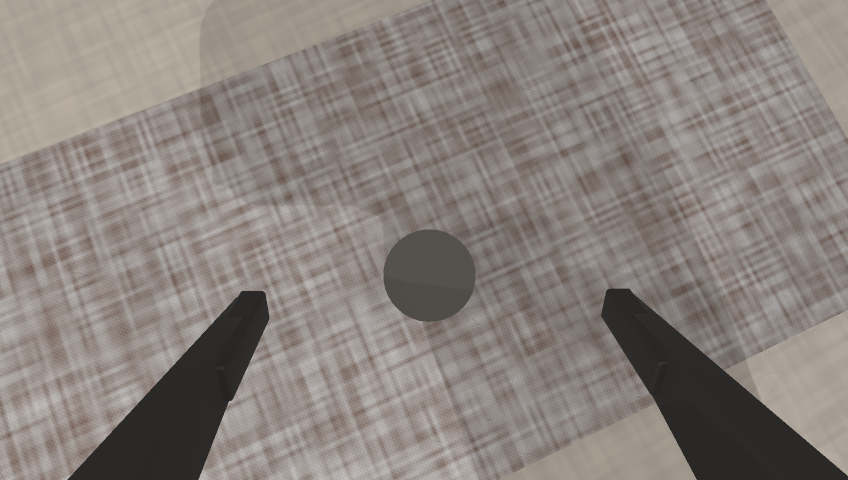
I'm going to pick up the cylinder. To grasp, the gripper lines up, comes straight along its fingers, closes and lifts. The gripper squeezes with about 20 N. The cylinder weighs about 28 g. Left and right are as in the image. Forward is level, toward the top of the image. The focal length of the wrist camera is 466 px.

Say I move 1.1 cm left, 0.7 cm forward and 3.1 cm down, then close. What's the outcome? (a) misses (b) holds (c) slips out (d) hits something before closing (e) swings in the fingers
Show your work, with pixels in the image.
Open fingertips: (263, 288) and (539, 286)
Their height above the table: 2.5 cm
Way in: clear.
The fingers overlap it by 1.7 cm from their tips.
Width at the pads: 3.2 cm
Once gripped, the pads press on it head-on.
Weight: about 28 g
Center of mass: (427, 278)
The pads can hold that.
Answer: b
